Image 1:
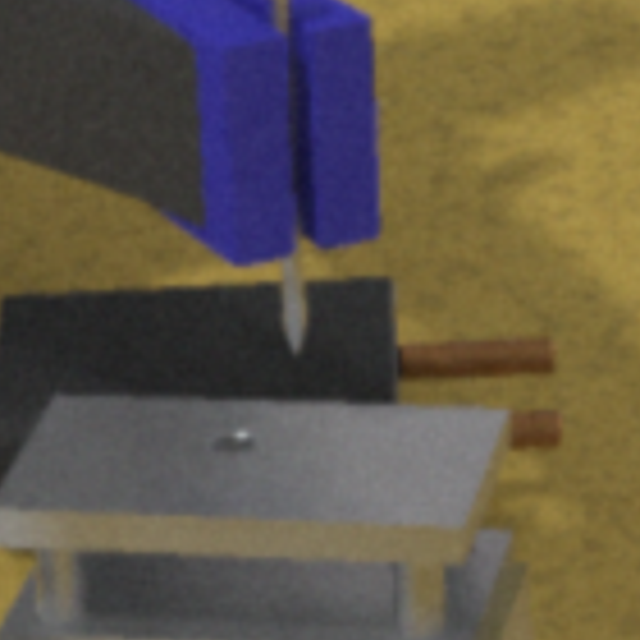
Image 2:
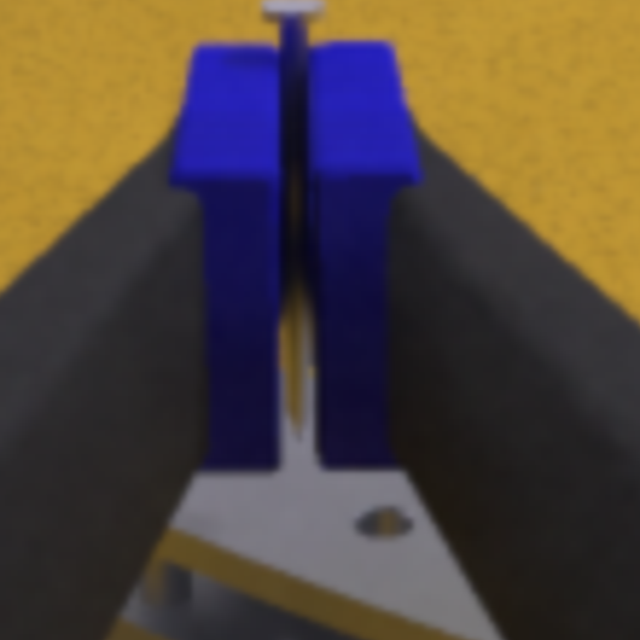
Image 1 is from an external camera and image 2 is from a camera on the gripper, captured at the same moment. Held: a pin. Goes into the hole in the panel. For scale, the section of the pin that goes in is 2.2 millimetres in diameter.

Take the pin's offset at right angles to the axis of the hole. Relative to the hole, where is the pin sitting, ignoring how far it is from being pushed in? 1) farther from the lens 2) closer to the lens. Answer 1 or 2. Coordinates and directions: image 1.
1
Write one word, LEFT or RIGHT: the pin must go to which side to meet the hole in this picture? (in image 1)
LEFT
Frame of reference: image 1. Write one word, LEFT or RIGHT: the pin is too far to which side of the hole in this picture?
RIGHT
